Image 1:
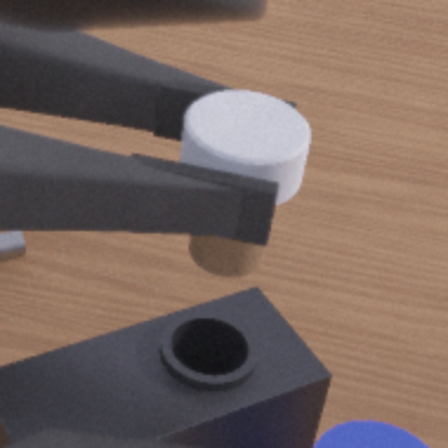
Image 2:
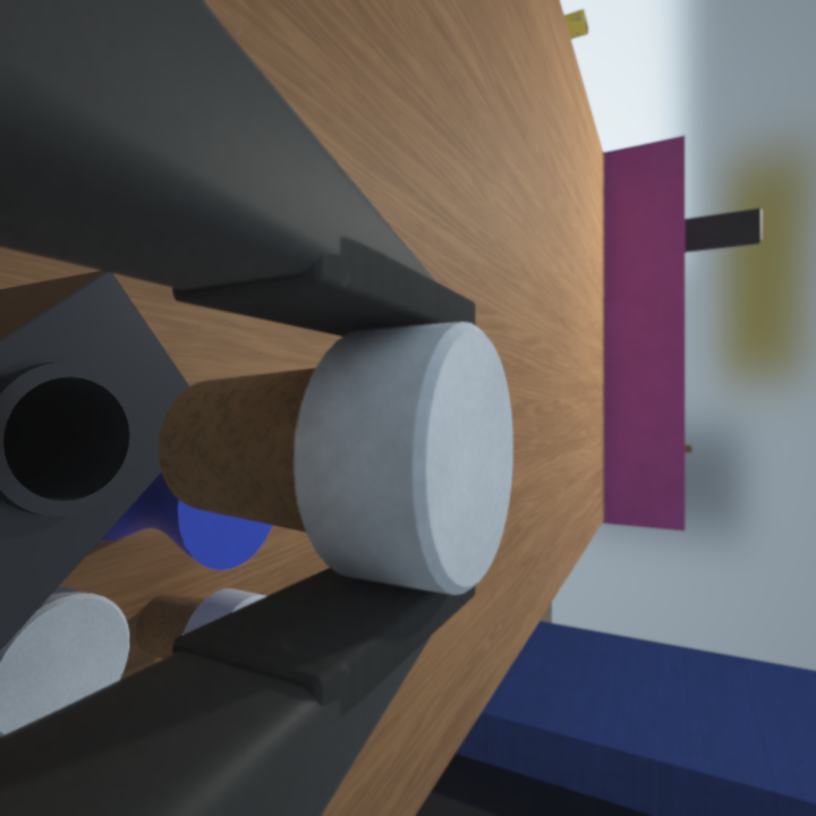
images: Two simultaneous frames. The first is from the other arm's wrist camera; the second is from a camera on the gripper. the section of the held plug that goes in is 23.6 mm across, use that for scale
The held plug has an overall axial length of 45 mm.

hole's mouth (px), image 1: [209, 345]
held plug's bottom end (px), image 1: [225, 252]
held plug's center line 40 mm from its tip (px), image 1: [245, 138]
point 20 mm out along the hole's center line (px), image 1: [217, 298]
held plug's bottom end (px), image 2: [214, 444]
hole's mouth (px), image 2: [73, 438]
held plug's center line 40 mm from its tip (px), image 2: [443, 454]
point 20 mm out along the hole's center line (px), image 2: [141, 441]
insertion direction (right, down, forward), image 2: [-0.89, 0.00, 0.45]
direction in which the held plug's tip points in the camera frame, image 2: [-0.89, 0.00, 0.45]
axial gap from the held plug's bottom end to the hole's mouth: 38 mm
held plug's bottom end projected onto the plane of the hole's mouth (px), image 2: [72, 438]
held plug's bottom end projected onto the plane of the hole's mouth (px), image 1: [209, 345]

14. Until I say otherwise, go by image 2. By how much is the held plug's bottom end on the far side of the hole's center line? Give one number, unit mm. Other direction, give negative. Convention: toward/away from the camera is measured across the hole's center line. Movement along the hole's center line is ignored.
0
